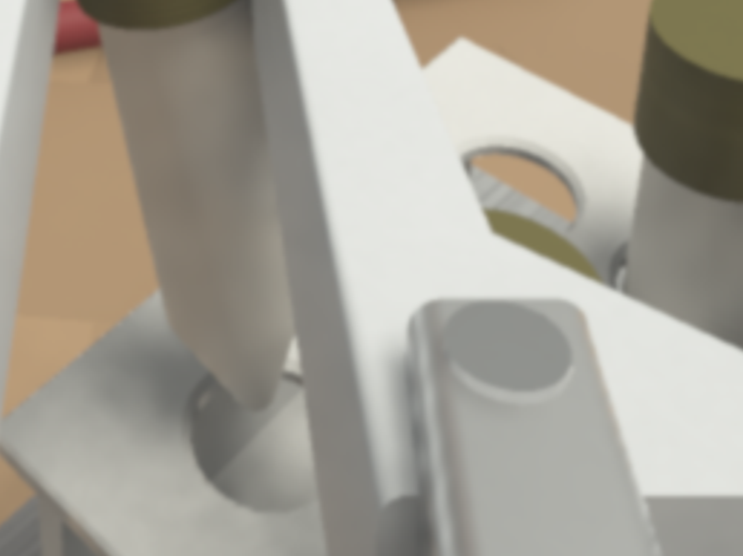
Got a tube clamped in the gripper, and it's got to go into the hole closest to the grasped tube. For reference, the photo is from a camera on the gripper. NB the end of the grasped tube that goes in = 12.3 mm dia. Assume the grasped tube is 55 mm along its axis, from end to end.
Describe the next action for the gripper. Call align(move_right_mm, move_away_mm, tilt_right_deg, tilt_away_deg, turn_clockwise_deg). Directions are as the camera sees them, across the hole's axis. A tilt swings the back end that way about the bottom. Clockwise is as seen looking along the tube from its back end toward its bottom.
align(1.1, -1.9, 10, -4, 0)

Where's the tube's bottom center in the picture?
[257, 396]

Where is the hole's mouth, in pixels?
[269, 429]

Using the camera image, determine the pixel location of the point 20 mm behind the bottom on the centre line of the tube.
[217, 209]

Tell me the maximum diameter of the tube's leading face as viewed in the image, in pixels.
35

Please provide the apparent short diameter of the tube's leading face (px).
29

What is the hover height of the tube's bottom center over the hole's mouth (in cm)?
0.2

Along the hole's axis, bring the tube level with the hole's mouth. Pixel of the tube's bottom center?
[256, 409]
